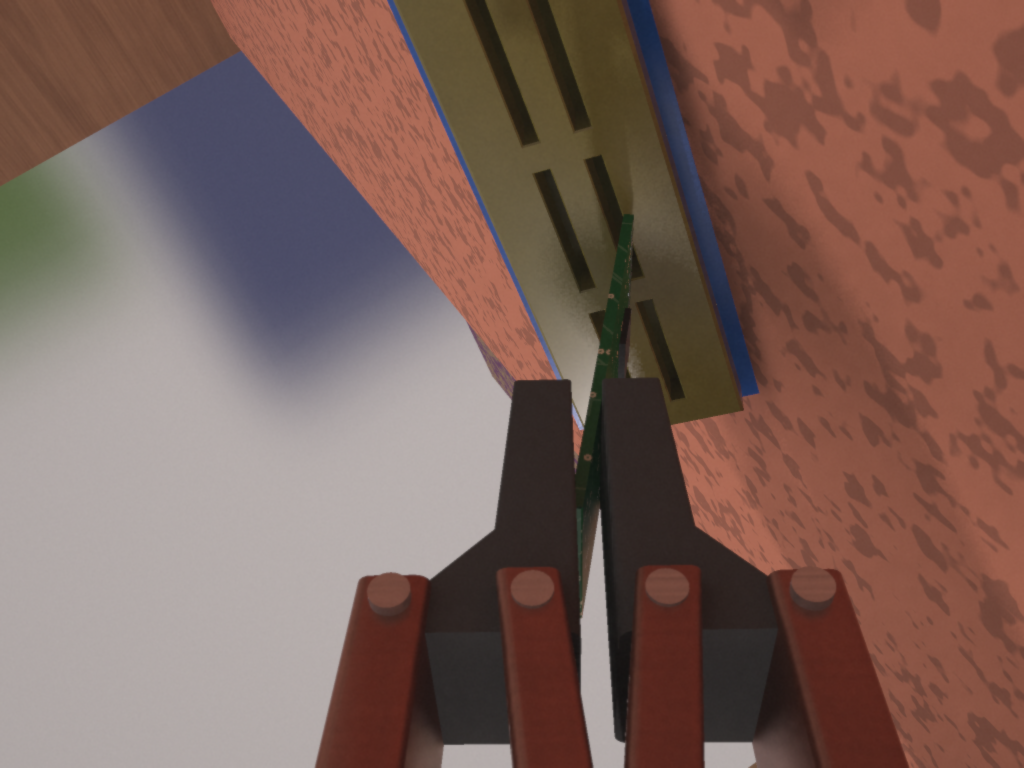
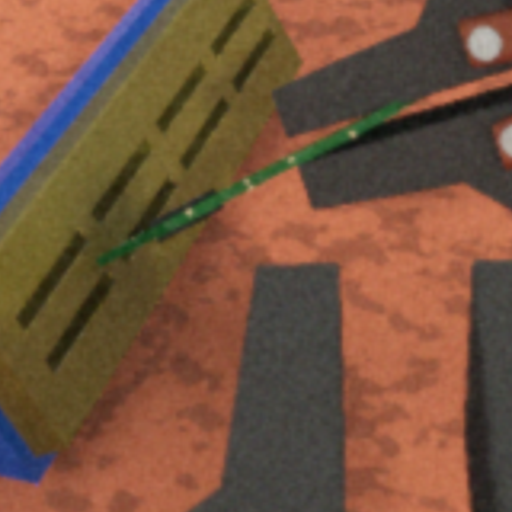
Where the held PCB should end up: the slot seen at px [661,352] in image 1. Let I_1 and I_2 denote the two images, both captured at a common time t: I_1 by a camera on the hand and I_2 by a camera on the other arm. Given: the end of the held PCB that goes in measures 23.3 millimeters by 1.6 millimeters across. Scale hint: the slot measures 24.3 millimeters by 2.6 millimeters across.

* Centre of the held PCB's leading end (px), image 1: (626, 272)
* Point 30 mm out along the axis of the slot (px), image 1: (670, 481)
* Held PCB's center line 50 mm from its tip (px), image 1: (585, 508)
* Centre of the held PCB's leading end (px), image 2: (133, 242)
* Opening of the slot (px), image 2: (82, 319)
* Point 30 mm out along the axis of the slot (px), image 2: (237, 270)
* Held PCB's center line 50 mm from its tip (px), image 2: (374, 117)
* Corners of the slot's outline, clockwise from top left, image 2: (106, 269), (115, 282), (55, 373), (46, 360)
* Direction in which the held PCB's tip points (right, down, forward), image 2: [-0.77, 0.37, 0.52]
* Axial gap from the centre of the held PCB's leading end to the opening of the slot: 2 mm
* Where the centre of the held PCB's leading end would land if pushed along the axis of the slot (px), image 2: (126, 244)
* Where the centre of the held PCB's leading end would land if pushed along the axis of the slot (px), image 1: (626, 266)
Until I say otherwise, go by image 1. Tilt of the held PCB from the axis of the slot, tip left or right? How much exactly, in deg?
Right, 7°
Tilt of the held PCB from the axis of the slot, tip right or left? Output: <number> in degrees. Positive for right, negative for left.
7
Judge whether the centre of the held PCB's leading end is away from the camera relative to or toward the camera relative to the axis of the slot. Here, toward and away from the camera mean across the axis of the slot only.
Toward
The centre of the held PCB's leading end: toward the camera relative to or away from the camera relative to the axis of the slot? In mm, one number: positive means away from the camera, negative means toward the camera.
-20
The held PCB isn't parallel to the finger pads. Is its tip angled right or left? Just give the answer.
Right
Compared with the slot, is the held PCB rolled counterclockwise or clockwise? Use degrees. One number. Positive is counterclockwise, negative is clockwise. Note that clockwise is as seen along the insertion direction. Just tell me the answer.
-17
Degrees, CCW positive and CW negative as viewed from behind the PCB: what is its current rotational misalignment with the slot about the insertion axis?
-17°
